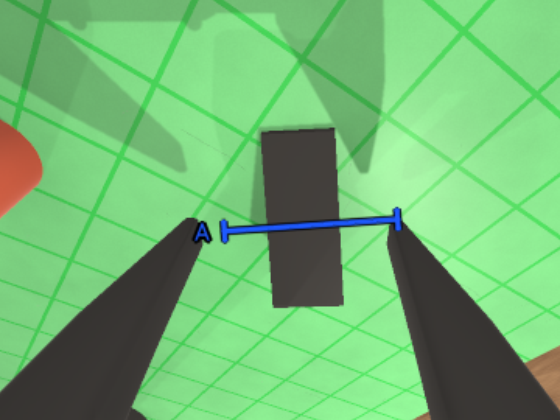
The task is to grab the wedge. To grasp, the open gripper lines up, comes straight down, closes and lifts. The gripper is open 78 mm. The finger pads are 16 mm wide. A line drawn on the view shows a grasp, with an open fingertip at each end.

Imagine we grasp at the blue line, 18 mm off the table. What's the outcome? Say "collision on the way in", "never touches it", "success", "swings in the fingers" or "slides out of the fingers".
success
